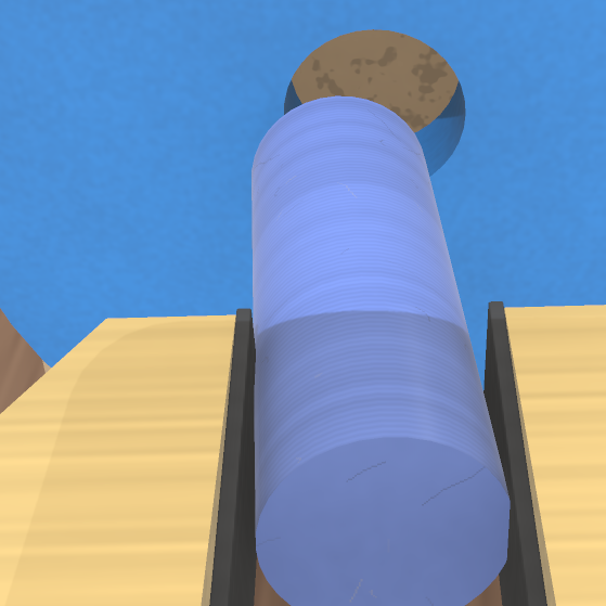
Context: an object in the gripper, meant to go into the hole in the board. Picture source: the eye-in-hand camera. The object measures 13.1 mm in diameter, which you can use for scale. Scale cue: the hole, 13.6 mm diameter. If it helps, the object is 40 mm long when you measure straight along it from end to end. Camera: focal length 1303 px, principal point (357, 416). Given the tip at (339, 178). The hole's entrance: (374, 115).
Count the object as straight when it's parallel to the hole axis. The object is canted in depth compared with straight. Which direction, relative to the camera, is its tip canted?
Away from the camera

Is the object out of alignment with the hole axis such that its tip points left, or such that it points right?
left

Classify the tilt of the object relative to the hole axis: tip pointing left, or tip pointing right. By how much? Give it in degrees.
5 deg left

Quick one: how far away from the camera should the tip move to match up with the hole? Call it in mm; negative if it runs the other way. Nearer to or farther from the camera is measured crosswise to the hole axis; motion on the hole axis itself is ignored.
-4

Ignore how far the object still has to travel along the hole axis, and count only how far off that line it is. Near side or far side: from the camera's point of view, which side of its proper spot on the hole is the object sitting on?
Far side
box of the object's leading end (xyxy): [251, 96, 425, 255]
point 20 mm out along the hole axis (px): (372, 271)
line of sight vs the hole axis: 29 deg
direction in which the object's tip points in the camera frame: [-0.07, -0.60, 0.80]
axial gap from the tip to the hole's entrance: 3 mm
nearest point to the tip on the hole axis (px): (374, 136)
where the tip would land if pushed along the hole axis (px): (340, 156)
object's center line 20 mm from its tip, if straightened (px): (331, 346)
